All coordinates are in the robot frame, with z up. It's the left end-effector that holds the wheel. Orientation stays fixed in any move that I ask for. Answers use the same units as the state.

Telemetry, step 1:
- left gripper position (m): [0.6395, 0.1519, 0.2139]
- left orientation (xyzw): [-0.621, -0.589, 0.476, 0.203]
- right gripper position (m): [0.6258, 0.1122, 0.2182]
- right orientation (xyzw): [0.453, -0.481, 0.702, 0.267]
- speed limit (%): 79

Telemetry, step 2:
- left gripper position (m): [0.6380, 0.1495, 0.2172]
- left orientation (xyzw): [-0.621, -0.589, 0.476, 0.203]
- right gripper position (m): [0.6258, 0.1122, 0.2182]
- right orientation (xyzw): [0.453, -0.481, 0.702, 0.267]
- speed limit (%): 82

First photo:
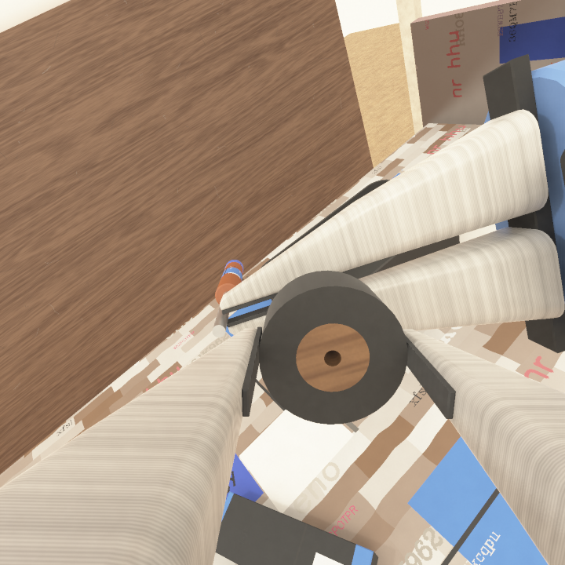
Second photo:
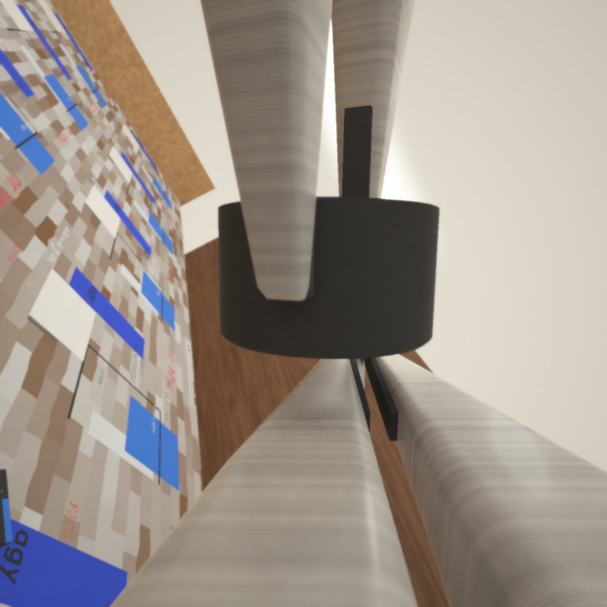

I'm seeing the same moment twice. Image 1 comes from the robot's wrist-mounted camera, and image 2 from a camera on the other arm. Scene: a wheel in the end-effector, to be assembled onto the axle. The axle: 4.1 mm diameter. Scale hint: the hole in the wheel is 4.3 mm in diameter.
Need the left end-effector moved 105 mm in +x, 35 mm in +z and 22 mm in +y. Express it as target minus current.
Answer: [0.1050, 0.0220, 0.0350]
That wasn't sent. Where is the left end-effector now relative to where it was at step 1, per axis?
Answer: [-0.0015, -0.0024, 0.0033]
